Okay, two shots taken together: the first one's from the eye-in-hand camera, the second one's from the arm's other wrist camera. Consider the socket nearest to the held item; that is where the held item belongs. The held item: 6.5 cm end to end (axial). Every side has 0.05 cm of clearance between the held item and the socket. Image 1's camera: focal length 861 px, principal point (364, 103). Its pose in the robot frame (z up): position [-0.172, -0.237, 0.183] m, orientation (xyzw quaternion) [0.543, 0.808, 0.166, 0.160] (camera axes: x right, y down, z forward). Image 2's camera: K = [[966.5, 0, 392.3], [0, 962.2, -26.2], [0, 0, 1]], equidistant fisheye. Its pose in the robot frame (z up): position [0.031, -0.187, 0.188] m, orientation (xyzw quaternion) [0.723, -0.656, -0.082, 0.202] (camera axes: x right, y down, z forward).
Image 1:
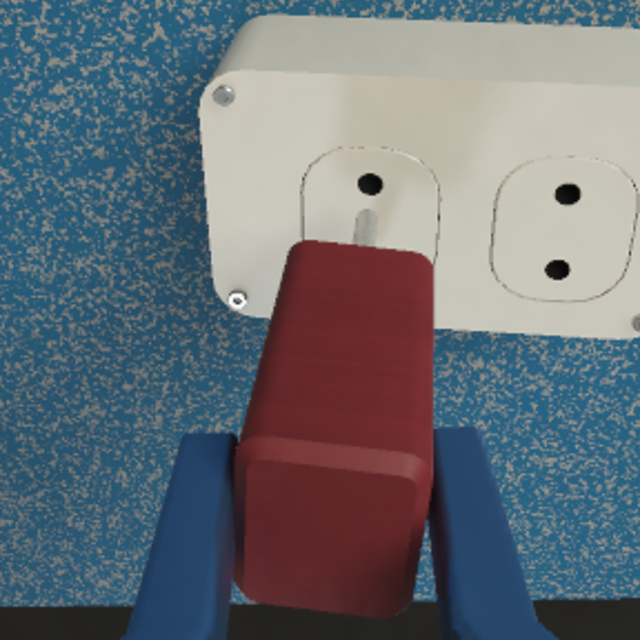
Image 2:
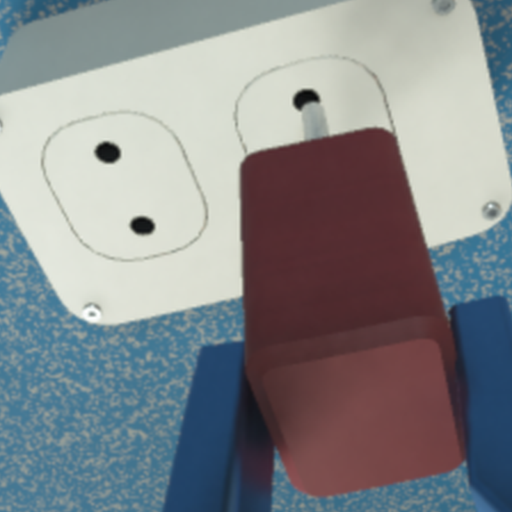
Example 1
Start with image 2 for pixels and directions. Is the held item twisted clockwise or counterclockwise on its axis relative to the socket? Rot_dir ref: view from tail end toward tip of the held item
Clockwise

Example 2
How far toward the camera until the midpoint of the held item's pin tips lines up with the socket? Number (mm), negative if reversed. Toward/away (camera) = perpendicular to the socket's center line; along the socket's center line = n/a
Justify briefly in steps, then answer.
Image 2: tip at (323, 153), socket at (319, 140)
Image 1: tip at (363, 255), socket at (369, 222)
Let g be the gap along the axis, d the offset away from image 2's camera, and s the offset to the right in image 2
s ≈ 0.3 mm
In image 2 it looks 2.5 mm out along the axis: 0.56 g + 0.83 d = 2.5
In image 1 it looks 6.7 mm out along the axis: 0.56 g - 0.82 d - 0.04 s = 6.7
Solving: g = 8.2 mm, d = -2.6 mm
Answer: -2.6

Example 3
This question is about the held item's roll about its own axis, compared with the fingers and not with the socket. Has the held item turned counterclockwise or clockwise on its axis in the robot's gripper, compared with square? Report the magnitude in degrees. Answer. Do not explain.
4 degrees clockwise
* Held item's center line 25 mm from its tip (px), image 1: (352, 339)
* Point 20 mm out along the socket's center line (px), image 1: (362, 281)
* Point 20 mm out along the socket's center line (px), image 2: (329, 201)
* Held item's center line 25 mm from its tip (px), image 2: (336, 237)
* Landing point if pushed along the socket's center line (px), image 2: (319, 129)
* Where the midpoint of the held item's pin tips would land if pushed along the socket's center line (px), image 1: (366, 232)
